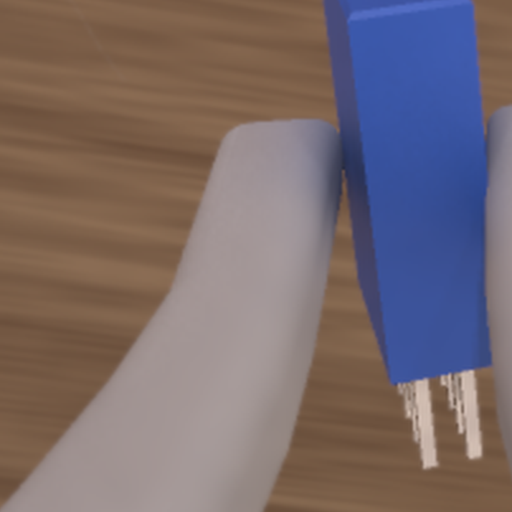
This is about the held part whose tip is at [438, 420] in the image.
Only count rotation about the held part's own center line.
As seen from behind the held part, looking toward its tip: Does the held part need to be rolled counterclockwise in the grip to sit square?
No
